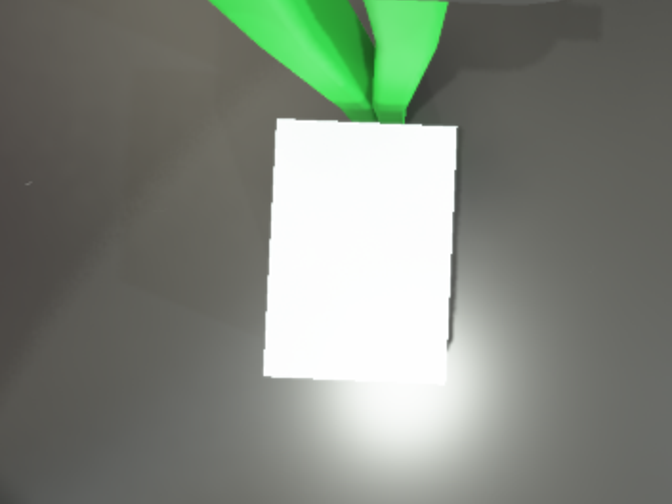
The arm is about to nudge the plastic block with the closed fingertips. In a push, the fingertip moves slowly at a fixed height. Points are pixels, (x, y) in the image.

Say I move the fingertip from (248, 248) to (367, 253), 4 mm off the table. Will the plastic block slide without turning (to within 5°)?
Yes.
